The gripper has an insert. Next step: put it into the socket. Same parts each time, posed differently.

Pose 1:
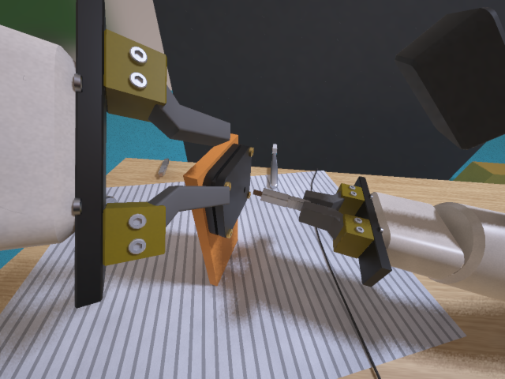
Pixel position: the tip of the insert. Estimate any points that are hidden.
(253, 191)
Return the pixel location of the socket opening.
(244, 189)
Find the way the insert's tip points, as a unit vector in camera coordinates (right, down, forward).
[-0.96, -0.26, 0.04]
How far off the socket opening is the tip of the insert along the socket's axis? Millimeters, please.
7.2 mm

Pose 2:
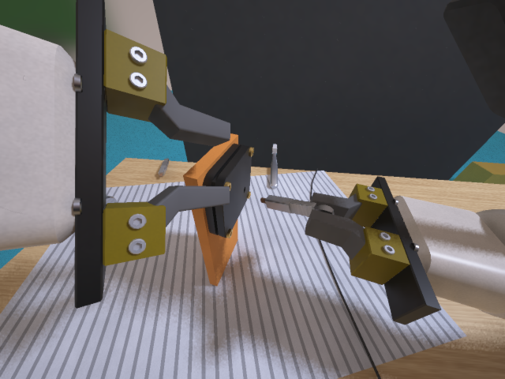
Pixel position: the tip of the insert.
(261, 200)
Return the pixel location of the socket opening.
(244, 189)
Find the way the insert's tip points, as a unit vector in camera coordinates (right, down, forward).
[-0.73, -0.11, 0.67]
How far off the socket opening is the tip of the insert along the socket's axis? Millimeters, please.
15.5 mm

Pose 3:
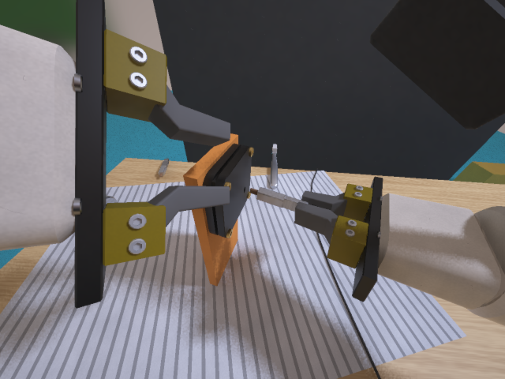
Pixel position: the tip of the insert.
(250, 190)
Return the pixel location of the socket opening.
(244, 189)
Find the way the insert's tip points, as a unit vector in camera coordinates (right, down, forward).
[-0.93, -0.30, 0.23]
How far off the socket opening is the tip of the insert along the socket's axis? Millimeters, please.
4.4 mm

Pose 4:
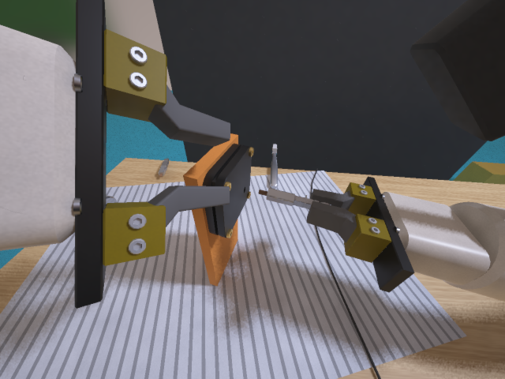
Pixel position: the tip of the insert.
(259, 191)
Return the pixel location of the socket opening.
(244, 189)
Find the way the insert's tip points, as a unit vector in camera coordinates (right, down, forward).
[-0.95, -0.23, 0.19]
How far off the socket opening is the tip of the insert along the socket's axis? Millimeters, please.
11.8 mm

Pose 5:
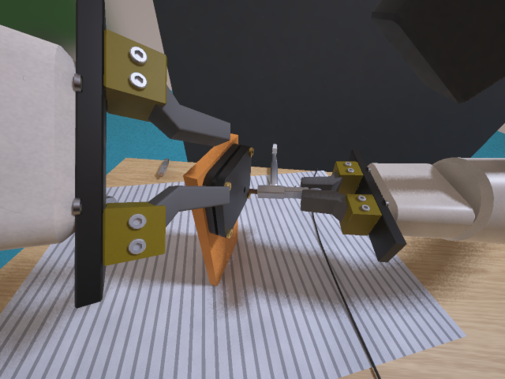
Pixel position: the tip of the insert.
(249, 191)
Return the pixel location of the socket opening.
(244, 189)
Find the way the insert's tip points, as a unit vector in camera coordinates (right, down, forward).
[-0.99, -0.03, 0.16]
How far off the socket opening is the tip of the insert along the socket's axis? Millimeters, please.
3.9 mm

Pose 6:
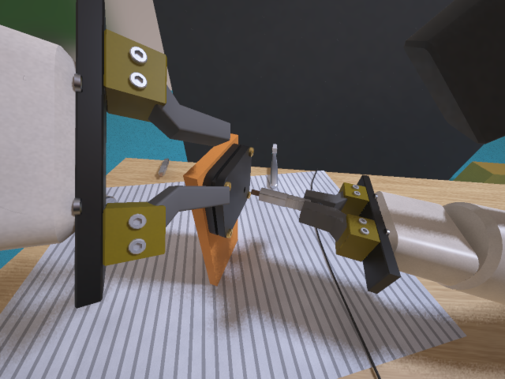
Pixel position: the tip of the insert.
(251, 191)
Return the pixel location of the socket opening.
(244, 189)
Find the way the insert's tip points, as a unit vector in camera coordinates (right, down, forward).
[-0.95, -0.24, 0.19]
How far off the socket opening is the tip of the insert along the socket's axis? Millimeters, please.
6.1 mm

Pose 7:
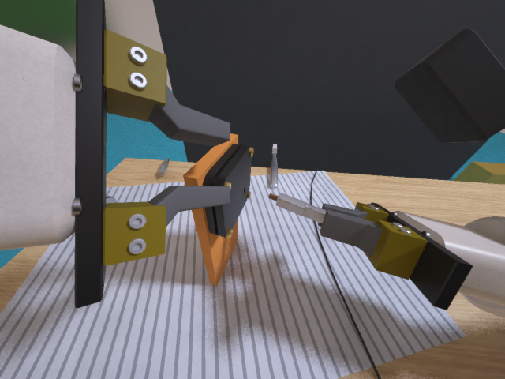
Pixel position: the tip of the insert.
(269, 195)
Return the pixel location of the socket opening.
(244, 189)
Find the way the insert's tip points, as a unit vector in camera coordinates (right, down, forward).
[-0.88, -0.35, 0.33]
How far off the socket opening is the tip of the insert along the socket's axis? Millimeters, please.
21.5 mm
